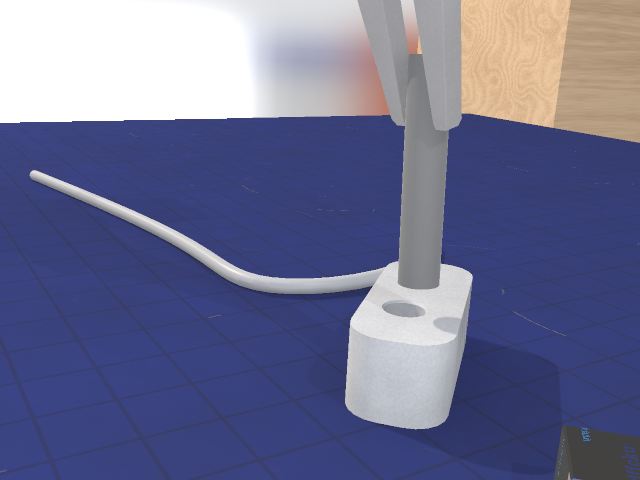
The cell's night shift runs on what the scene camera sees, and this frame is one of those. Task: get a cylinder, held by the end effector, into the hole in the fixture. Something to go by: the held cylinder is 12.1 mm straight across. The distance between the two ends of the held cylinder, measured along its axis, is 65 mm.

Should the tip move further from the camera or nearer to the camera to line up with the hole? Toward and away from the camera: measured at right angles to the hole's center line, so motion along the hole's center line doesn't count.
further
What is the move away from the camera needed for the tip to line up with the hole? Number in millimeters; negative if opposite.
+3.8
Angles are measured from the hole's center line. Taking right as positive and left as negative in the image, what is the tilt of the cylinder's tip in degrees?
2°
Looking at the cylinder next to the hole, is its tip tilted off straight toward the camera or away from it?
Its tip is tilted off toward the camera.
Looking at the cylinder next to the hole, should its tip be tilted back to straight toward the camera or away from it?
Its tip should be tilted back away from the camera.
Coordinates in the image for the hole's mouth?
(404, 308)
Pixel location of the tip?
(418, 283)
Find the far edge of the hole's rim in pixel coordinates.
(405, 301)
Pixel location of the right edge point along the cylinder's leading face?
(439, 284)
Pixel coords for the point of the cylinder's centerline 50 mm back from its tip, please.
(427, 109)
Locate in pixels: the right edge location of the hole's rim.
(426, 310)
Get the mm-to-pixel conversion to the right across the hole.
3.3
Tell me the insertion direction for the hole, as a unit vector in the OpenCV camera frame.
[-0.05, 0.96, 0.28]
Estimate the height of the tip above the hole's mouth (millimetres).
9.7 mm
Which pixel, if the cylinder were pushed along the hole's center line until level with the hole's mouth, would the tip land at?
(415, 314)
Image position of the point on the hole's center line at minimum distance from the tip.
(407, 278)
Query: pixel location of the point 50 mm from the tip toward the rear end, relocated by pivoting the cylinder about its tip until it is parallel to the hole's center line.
(434, 110)
